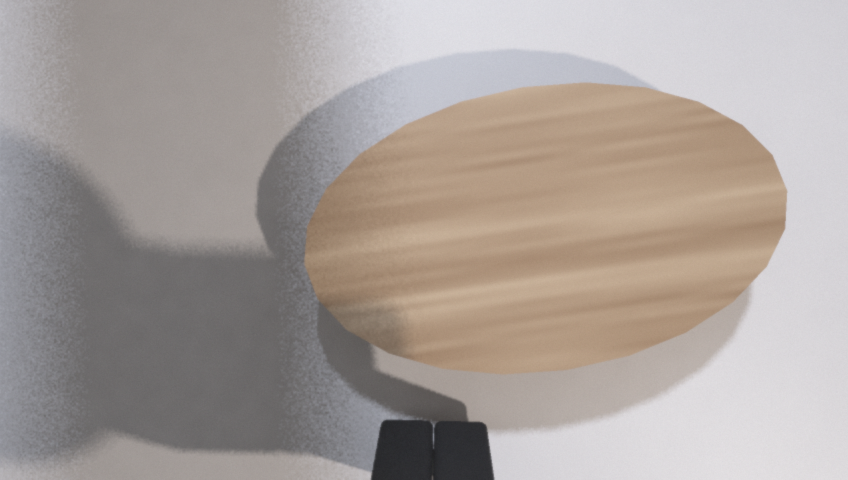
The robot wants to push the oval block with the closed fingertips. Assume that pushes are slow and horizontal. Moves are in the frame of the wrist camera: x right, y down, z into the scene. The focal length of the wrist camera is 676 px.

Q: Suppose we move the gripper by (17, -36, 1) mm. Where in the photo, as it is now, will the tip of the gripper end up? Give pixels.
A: (499, 307)

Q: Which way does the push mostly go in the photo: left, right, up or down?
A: up

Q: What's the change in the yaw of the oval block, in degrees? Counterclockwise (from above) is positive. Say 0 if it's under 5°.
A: 0

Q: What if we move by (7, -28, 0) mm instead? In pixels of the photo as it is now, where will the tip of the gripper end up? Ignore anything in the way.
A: (459, 337)
